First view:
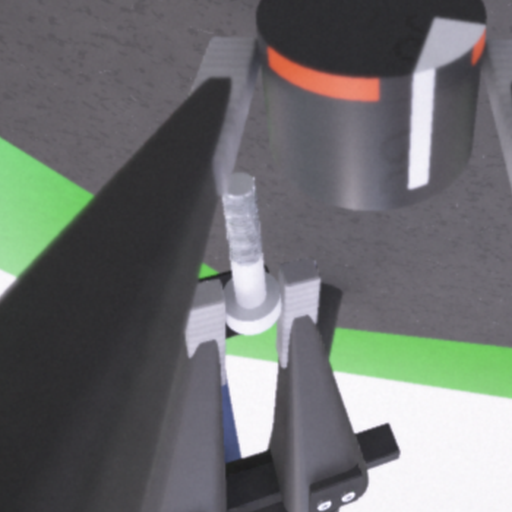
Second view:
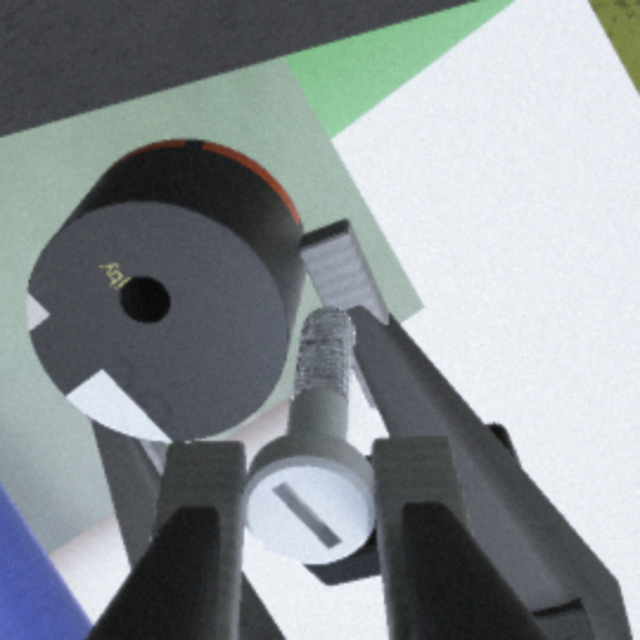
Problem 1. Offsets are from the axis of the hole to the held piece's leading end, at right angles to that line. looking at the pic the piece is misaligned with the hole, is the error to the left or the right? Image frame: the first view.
to the left
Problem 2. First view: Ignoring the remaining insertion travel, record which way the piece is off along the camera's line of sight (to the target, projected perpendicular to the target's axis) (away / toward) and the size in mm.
Toward, 6.1 mm
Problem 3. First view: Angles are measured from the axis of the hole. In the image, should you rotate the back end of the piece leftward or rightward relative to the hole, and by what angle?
Rightward, 2°
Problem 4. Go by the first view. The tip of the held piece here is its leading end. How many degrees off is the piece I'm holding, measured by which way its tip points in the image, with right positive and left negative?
2°
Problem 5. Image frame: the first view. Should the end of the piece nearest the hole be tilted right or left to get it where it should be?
left
